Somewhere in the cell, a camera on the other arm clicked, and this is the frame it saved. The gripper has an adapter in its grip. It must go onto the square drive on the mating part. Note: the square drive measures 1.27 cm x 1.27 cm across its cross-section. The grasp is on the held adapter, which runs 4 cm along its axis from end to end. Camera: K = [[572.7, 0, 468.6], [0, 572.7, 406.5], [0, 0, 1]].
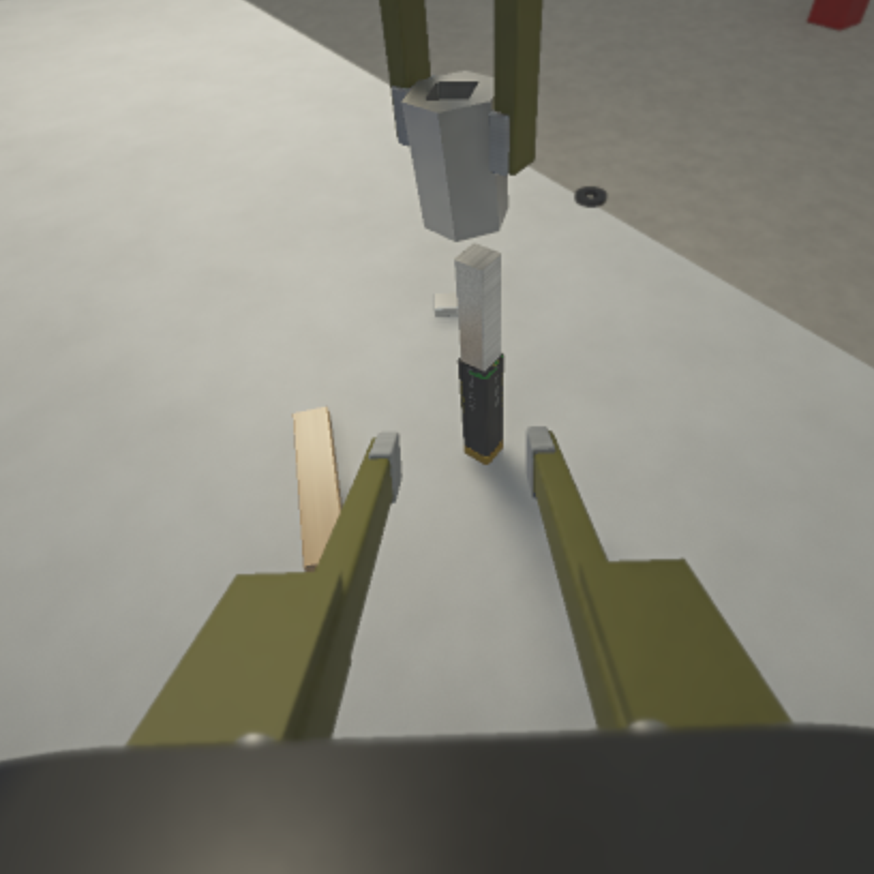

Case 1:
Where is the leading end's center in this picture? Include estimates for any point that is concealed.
(466, 217)
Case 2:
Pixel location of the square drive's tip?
(477, 256)
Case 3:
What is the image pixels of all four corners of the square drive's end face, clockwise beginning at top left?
(453, 259), (473, 242), (502, 253), (482, 270)
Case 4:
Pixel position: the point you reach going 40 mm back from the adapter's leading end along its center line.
(452, 91)
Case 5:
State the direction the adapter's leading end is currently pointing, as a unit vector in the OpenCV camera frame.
[0.10, 0.65, 0.75]
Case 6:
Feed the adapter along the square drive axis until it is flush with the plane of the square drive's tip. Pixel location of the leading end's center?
(468, 257)
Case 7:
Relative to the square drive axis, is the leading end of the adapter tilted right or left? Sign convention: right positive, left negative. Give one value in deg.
4
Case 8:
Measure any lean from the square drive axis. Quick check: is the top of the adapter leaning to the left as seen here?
Yes.
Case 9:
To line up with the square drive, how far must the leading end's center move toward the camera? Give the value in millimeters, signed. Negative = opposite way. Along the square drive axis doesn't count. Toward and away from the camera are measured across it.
-0.7
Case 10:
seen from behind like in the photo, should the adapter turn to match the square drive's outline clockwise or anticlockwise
clockwise
